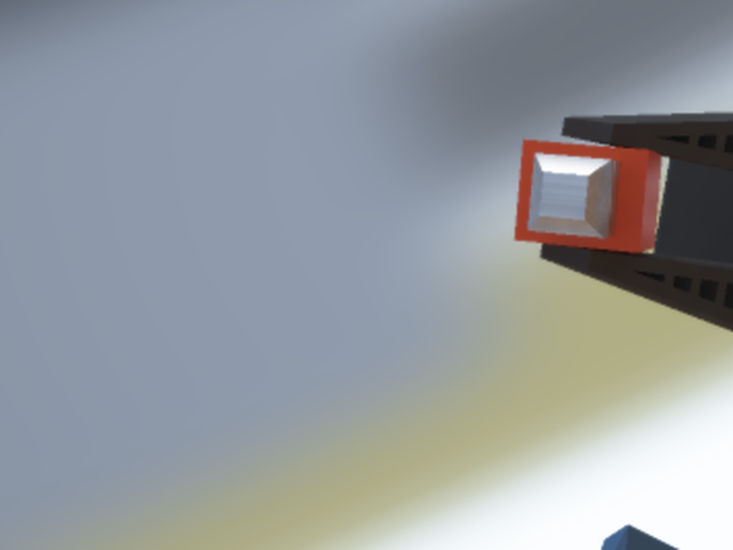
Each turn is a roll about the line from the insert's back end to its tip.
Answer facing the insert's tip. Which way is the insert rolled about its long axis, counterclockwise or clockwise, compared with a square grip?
Counterclockwise
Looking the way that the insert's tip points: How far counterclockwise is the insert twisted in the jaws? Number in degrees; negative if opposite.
-5
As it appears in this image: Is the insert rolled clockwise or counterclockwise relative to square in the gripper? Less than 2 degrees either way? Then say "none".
Counterclockwise
